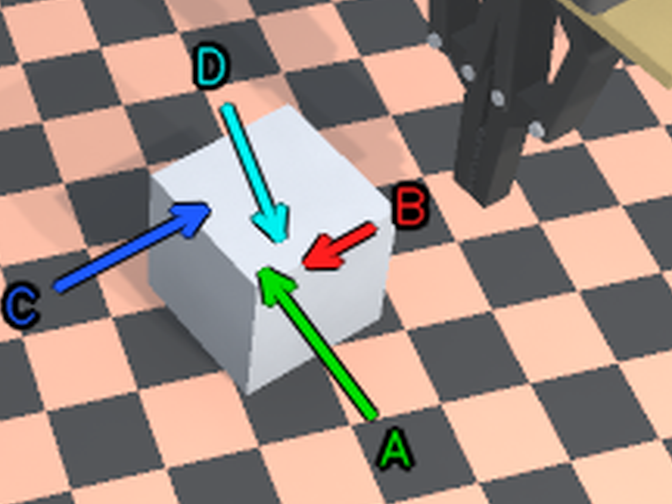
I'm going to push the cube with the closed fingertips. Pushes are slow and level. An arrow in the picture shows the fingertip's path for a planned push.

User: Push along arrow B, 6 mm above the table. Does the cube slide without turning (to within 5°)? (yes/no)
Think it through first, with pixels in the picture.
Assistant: The push goes from (370, 228) to (309, 262).
In the picture, it goes mostly left.
The center of mass is at (267, 248). Projected to the push's height, it's at (263, 289).
The push's line passes through the center of mass.
Pushing left, through the center of mass, slides it with almost no turn.
Answer: yes
